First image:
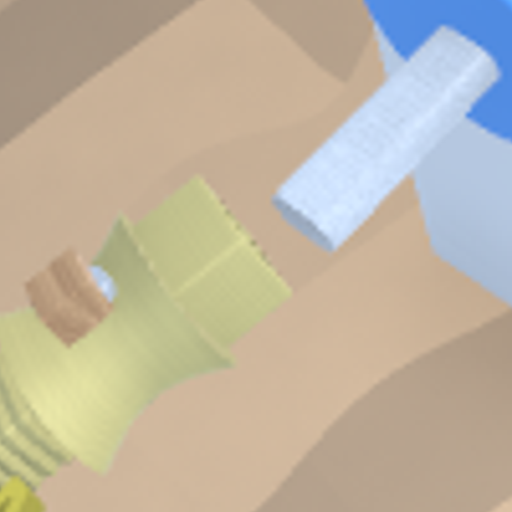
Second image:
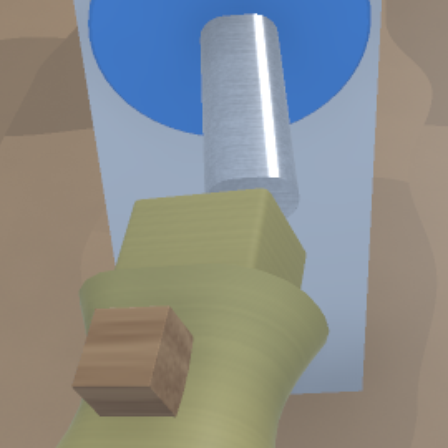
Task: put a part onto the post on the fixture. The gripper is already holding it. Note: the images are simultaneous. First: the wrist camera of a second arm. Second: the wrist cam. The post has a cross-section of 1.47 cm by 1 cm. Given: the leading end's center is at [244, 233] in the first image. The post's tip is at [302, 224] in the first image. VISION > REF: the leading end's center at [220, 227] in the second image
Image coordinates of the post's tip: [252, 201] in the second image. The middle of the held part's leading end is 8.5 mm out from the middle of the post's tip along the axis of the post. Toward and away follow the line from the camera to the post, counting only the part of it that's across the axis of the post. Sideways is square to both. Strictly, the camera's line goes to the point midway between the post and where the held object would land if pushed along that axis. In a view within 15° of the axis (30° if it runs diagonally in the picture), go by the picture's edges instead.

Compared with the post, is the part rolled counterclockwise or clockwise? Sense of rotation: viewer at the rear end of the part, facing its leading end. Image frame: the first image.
counterclockwise
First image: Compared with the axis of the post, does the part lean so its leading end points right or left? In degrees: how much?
right, 6°
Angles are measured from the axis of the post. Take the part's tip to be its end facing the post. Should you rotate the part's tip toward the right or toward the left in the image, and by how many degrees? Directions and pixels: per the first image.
Toward the left, 6°
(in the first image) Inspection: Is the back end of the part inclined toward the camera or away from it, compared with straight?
The back end is inclined 15° away from the camera.
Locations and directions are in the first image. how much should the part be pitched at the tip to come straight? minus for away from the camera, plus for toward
-15°
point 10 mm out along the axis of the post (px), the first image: [263, 265]
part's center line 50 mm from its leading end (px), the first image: [22, 414]
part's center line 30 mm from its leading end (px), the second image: [177, 419]
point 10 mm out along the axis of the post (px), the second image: [255, 248]
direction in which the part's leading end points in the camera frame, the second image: [0.21, -0.73, 0.65]
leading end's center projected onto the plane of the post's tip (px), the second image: [219, 187]
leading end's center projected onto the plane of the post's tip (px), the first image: [278, 199]
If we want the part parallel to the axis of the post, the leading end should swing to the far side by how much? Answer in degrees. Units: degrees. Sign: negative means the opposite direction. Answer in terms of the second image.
10
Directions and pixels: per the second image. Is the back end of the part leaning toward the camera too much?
No
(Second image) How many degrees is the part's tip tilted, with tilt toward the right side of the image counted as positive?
13°
